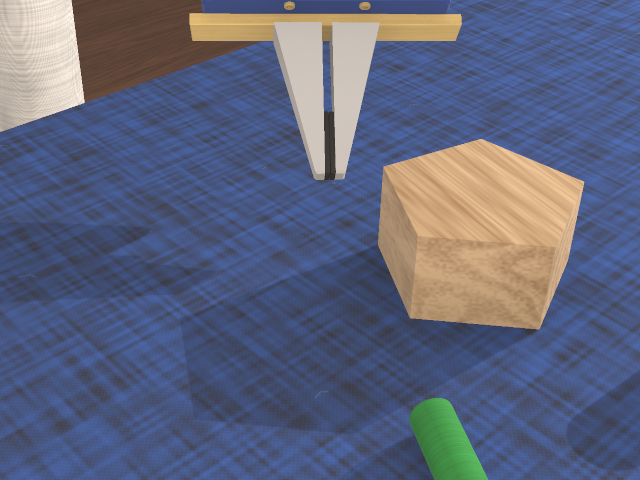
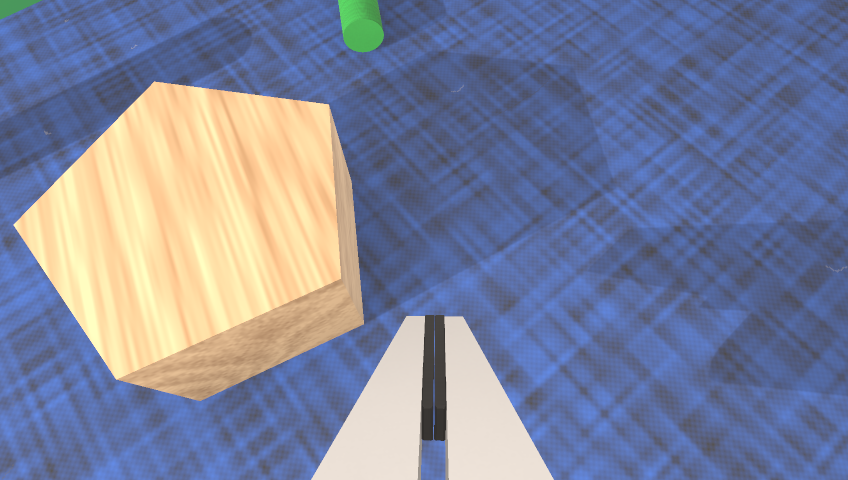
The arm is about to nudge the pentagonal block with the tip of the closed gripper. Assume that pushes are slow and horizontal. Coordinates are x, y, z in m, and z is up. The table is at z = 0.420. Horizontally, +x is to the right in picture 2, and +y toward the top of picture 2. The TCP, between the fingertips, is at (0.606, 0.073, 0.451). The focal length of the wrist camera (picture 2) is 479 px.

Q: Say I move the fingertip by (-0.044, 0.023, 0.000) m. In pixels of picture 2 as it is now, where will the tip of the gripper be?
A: (271, 247)

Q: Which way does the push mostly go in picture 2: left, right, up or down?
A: left

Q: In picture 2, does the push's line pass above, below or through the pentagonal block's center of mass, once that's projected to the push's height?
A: Through it

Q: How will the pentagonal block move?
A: It slides along with almost no turn.

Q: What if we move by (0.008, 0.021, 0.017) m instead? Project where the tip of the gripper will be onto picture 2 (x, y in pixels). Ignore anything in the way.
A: (470, 222)

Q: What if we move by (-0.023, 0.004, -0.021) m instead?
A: (353, 333)

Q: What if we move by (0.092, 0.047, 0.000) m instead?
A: (756, 166)

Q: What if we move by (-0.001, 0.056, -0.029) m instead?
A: (429, 192)

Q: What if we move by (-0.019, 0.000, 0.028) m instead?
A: (338, 293)
